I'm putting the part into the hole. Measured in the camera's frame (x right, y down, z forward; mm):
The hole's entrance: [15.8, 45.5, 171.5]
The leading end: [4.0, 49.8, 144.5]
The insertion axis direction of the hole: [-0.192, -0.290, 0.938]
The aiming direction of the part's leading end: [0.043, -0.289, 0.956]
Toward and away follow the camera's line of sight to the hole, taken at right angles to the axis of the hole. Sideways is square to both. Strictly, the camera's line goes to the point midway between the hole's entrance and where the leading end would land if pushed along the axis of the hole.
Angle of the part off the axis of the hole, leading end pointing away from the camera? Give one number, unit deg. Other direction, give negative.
5.4

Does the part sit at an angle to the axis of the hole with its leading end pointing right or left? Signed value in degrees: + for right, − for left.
12.4

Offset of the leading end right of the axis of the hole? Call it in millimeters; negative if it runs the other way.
-14

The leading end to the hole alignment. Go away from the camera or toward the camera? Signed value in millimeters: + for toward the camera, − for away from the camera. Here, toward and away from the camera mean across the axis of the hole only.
-10
